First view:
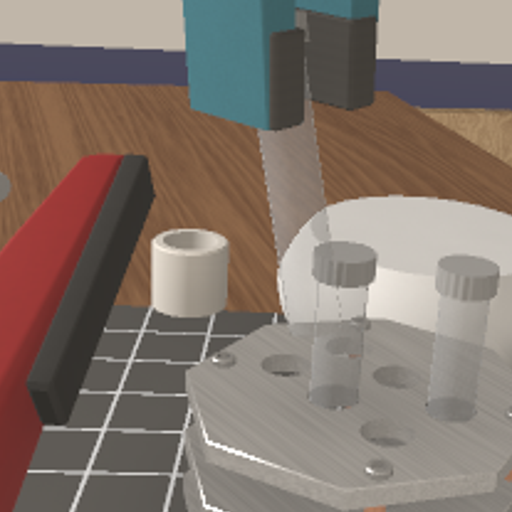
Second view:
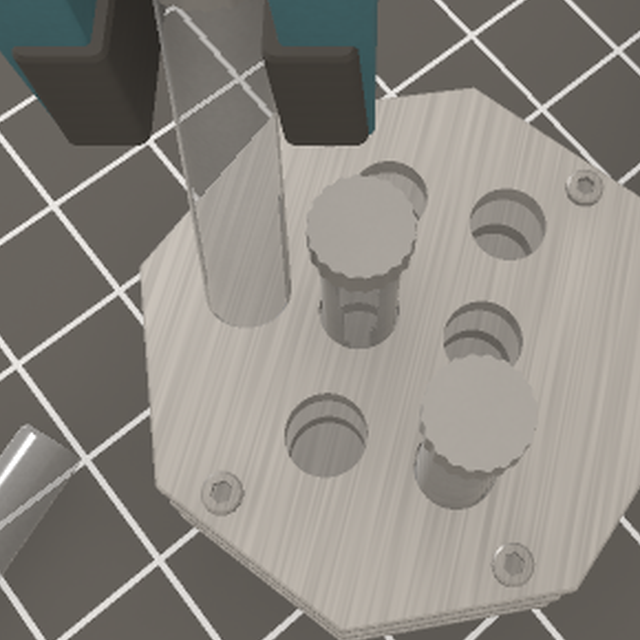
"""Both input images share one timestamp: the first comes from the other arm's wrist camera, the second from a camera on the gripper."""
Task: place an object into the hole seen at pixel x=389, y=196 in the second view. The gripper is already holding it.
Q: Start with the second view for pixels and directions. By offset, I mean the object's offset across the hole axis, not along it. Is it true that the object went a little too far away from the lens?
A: No
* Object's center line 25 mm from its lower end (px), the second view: (235, 190)
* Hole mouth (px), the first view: (286, 364)
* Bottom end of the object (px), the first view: (316, 330)
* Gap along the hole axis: 26 mm
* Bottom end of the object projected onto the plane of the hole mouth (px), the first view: (309, 427)
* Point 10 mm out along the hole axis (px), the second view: (391, 173)
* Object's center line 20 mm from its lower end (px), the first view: (303, 246)
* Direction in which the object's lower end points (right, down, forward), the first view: [0.10, 0.97, 0.23]
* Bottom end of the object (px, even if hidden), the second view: (249, 294)

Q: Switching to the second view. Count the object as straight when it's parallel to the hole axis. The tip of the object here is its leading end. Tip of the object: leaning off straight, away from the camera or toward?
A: Toward

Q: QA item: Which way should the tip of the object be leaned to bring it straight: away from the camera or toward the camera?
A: The tip should be leaned 15° away from the camera.
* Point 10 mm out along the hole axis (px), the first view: (288, 331)
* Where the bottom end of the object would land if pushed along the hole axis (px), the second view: (260, 342)
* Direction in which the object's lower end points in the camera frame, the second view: [-0.05, 0.64, 0.77]
